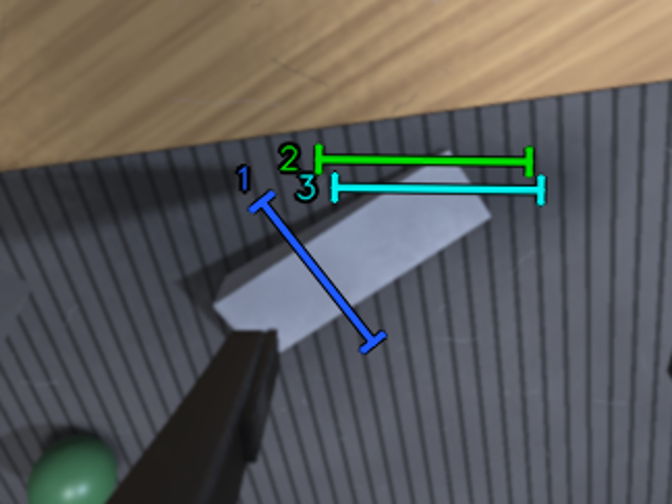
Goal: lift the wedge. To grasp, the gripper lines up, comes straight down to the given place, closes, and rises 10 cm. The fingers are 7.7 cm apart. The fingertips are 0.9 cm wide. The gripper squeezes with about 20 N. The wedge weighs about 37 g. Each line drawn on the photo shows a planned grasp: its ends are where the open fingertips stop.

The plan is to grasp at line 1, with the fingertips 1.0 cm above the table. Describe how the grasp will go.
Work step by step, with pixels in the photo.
Open fingertips: (262, 201) and (373, 342)
Way in: clear.
The fingers overlap it by 0.5 cm from their tips.
Width at the pads: 3.2 cm
Once gripped, the pads press on it head-on.
Weight: about 37 g
Center of mass: (325, 269), 0.2 cm horizontally from the middle of where it's gripped
The pads can hold that.
Answer: It's held firmly, and lifts cleanly.
